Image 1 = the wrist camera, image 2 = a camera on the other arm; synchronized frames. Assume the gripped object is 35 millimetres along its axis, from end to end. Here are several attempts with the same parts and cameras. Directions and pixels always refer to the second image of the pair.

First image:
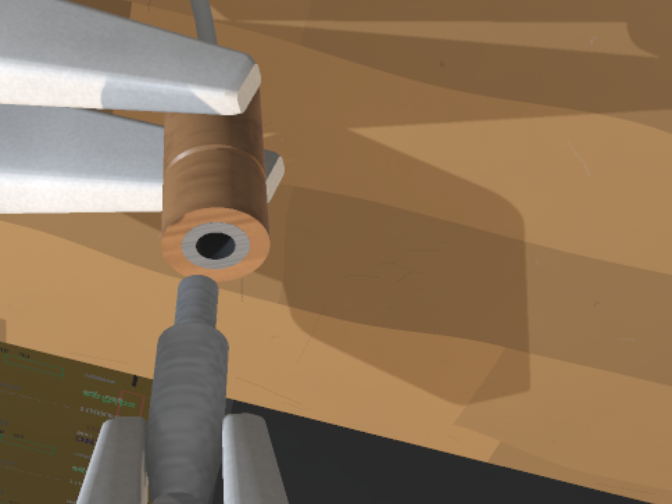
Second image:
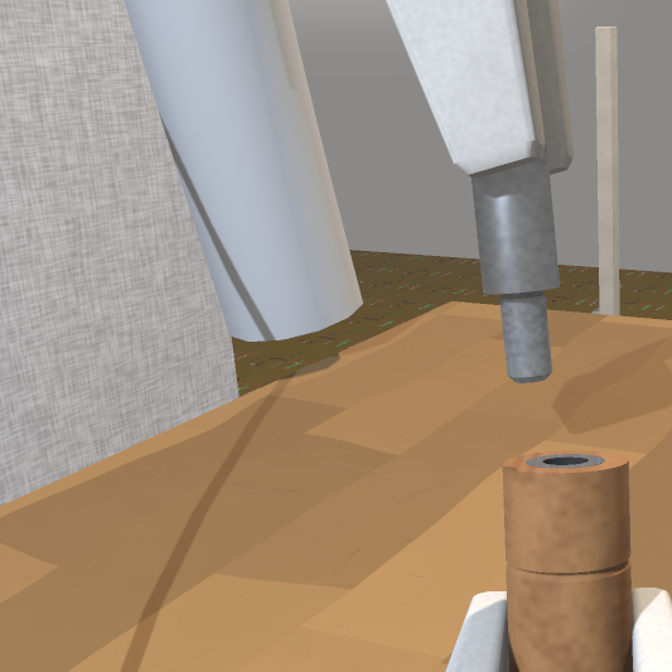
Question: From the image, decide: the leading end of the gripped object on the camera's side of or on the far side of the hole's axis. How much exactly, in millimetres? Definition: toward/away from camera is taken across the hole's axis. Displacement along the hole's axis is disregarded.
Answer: 1.4 mm to the camera's side
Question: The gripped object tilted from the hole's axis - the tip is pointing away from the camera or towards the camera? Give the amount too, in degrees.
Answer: 3° away
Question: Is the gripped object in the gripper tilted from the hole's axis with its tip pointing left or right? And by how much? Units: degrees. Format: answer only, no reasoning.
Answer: 4° right
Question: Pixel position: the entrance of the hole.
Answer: (565, 461)

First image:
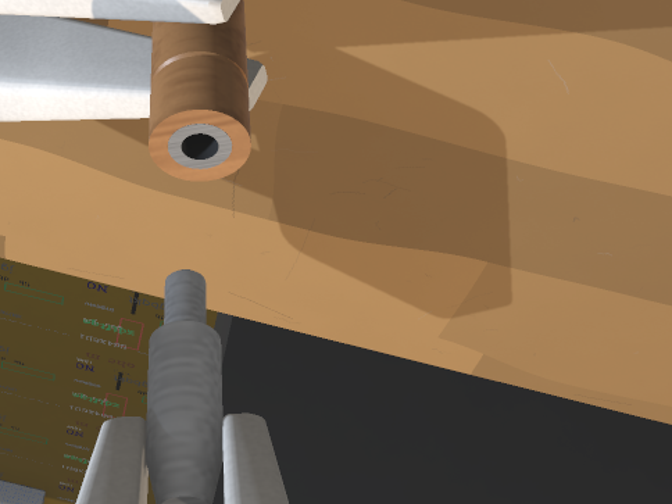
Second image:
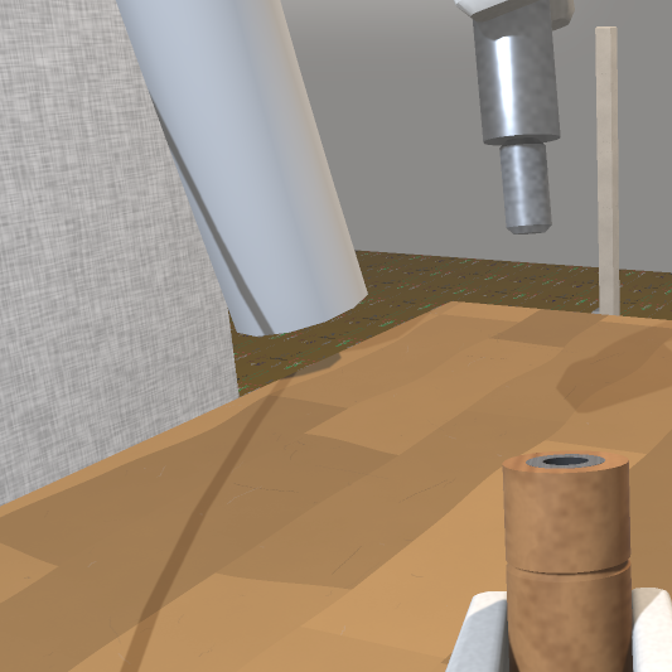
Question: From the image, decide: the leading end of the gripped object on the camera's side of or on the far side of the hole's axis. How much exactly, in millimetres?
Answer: 1.2 mm to the camera's side
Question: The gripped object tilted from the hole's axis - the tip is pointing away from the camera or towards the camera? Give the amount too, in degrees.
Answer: 1° towards
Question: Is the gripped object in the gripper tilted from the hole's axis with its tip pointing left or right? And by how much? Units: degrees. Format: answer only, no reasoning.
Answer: 3° right
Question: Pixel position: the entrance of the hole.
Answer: (565, 461)

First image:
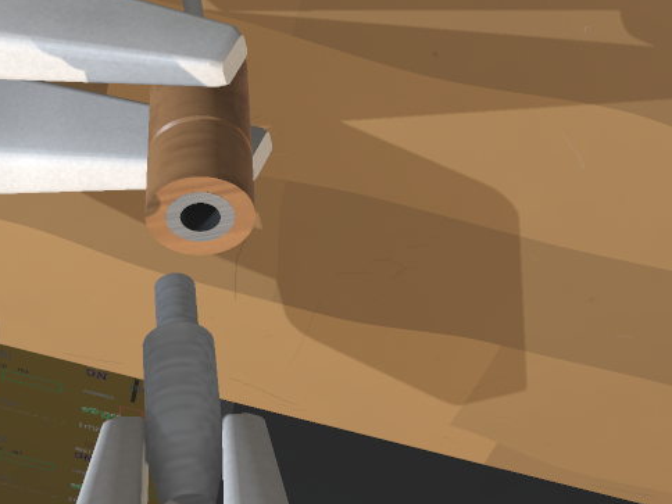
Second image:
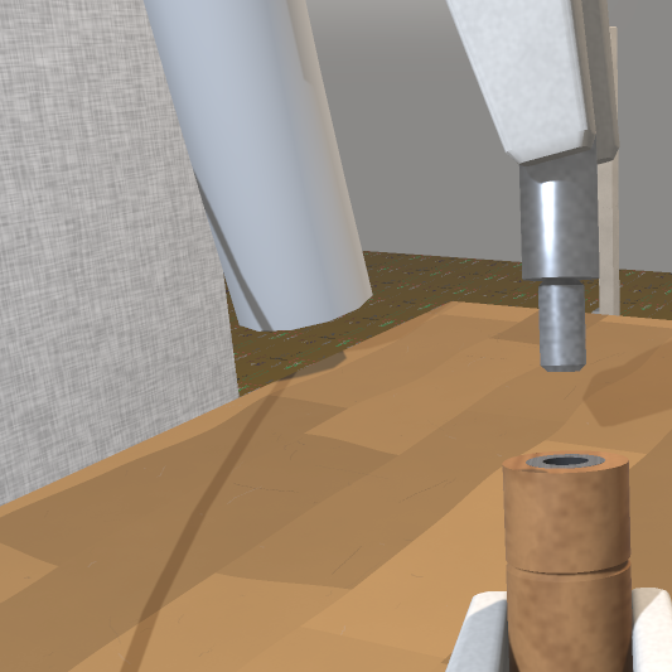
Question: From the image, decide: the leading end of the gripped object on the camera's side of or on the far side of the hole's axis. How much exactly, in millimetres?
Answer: 3.7 mm to the camera's side
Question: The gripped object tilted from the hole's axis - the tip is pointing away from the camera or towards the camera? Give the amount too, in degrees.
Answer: 3° towards
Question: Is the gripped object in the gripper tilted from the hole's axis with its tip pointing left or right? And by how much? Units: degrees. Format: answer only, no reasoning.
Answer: 0°
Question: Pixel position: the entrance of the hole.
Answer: (565, 461)

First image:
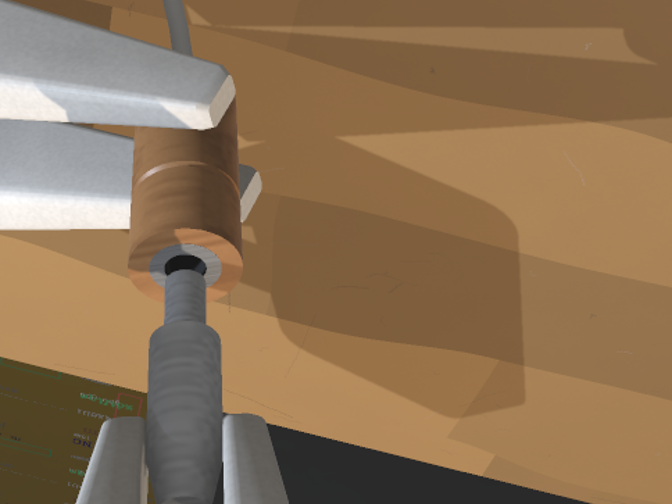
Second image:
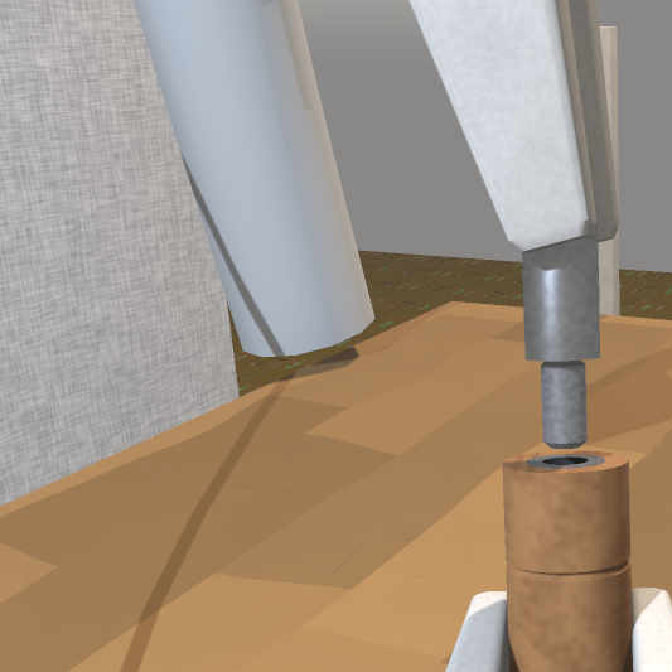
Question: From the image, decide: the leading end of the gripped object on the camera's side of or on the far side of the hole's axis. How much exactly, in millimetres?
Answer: 0.0 mm
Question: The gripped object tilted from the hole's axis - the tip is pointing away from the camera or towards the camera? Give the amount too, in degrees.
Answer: 0°
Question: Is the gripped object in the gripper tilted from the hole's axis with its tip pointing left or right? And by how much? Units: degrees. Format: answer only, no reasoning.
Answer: 0°
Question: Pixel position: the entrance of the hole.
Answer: (565, 461)

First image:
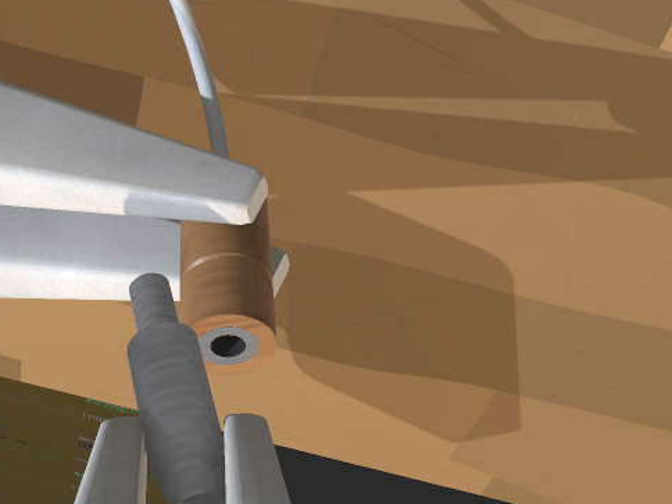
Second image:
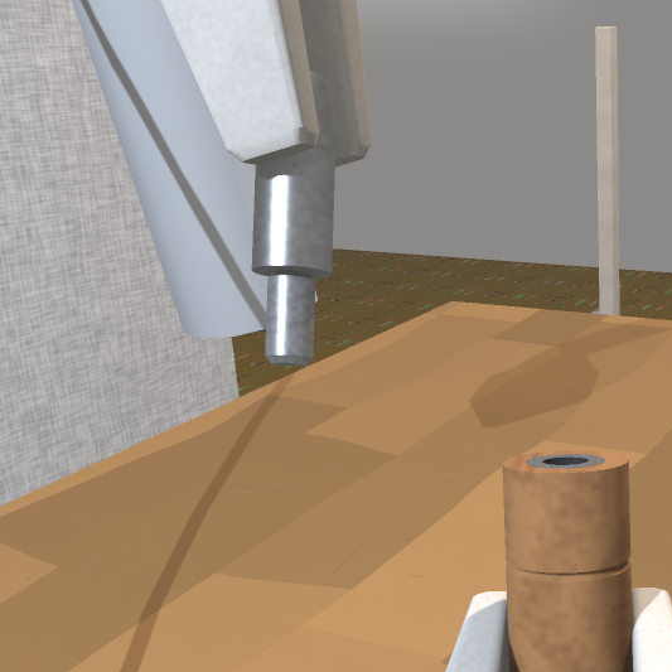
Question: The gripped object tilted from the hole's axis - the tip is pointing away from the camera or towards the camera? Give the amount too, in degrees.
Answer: 10° towards
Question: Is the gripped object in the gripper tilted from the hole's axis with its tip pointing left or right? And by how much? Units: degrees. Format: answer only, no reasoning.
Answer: 4° left
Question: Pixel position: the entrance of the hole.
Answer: (565, 461)
